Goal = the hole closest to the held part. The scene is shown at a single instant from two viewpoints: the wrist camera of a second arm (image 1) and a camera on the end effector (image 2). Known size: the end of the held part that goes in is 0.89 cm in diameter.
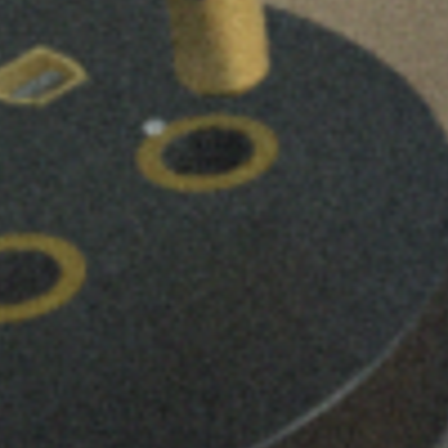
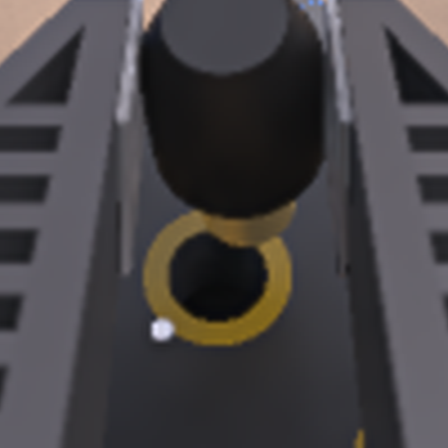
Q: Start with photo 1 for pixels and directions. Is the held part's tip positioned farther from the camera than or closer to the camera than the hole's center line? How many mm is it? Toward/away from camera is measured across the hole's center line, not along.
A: closer, 3.1 mm

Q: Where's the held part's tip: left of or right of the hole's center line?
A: right

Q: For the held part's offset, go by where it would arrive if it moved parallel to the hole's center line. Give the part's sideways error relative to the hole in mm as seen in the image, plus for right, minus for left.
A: +2.4 mm

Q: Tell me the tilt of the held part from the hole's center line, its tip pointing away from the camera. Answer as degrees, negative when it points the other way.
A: -3.0

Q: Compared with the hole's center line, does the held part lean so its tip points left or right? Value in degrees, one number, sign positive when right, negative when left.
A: 0.1
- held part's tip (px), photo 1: (224,82)
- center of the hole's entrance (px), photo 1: (207,152)
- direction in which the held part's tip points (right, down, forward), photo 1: [0.12, 0.87, 0.47]
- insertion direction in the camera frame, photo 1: [0.12, 0.85, 0.51]
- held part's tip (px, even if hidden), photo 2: (248,207)
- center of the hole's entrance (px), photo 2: (217,275)
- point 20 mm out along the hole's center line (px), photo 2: (214,184)
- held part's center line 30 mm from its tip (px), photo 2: (228,48)
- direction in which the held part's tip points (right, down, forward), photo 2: [0.05, 0.51, 0.86]
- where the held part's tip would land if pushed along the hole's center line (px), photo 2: (248,249)
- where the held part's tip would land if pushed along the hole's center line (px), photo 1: (233,165)
